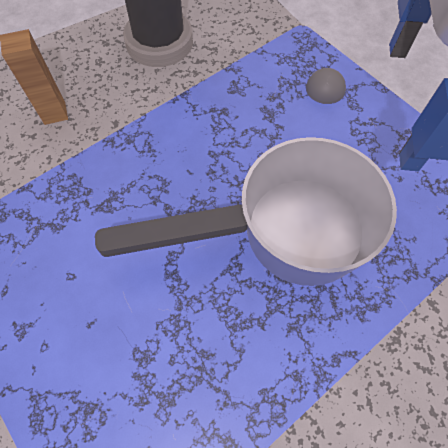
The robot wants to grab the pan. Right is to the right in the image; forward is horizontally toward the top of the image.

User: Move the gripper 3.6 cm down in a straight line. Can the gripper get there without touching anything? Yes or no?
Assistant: Yes
